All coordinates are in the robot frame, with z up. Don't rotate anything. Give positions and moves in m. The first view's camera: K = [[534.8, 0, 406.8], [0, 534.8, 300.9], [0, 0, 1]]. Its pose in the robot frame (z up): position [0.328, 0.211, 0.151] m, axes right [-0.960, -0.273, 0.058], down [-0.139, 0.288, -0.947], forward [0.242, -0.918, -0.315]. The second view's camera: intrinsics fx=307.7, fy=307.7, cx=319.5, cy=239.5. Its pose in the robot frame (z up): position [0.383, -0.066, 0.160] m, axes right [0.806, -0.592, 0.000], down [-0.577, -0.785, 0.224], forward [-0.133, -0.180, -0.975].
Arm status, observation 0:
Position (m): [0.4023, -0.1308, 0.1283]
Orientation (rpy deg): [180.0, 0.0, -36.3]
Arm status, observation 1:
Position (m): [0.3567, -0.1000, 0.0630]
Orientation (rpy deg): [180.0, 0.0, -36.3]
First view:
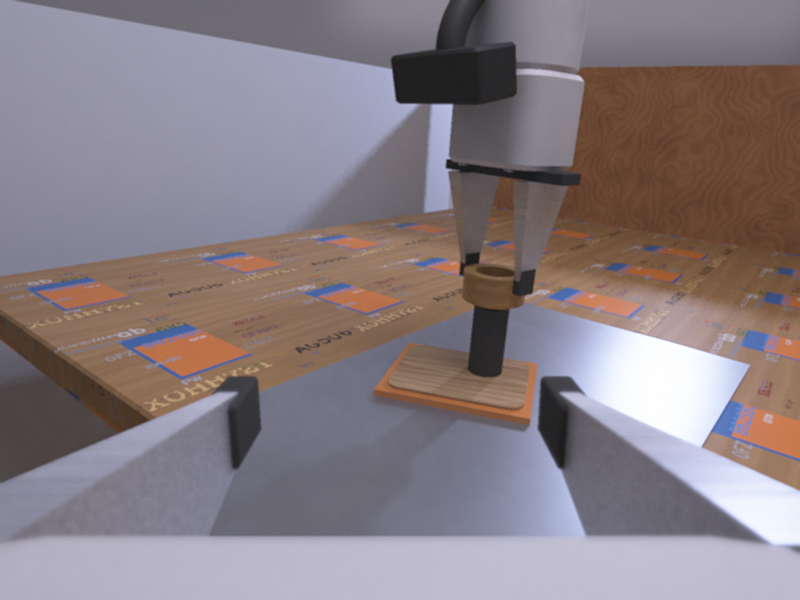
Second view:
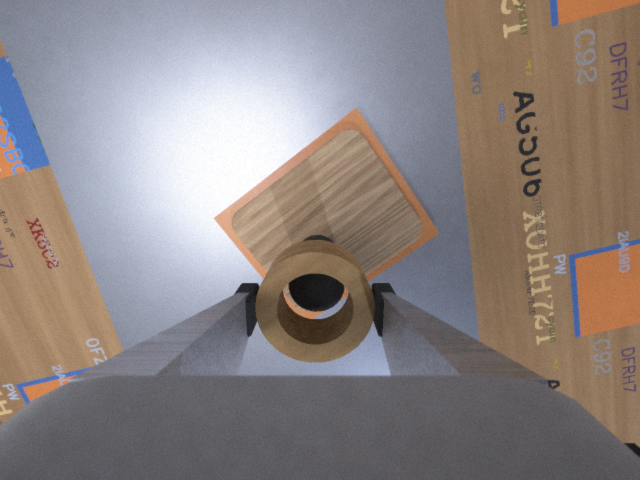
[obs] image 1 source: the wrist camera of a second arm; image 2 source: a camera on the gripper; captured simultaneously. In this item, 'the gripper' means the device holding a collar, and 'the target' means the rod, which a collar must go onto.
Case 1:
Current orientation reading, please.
[180.0, 0.0, -36.3]
